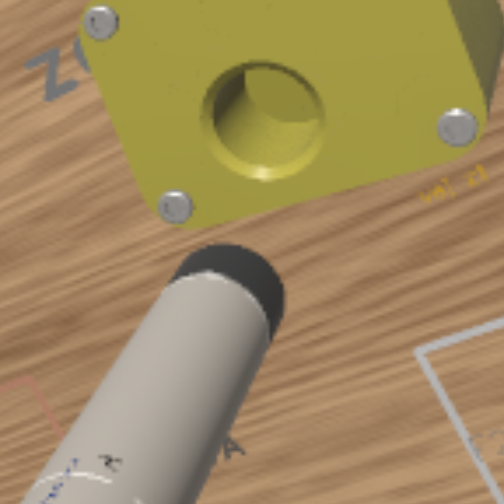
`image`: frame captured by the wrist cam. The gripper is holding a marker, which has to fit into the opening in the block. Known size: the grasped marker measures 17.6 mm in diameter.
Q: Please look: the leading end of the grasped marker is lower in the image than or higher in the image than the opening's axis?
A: lower
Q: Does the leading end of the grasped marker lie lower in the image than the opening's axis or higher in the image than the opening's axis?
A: lower
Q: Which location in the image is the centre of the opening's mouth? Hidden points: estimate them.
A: [262, 121]
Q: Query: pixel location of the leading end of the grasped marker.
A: [230, 293]
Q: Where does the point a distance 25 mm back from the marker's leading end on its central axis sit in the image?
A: [193, 357]
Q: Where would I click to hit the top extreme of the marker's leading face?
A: [234, 247]
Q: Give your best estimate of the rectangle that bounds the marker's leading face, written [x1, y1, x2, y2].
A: [181, 247, 280, 338]
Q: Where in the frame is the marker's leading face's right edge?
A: [280, 302]
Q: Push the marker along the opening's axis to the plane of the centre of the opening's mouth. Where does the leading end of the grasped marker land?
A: [272, 218]
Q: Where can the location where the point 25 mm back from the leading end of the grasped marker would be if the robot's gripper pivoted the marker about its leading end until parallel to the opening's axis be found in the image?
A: [193, 357]
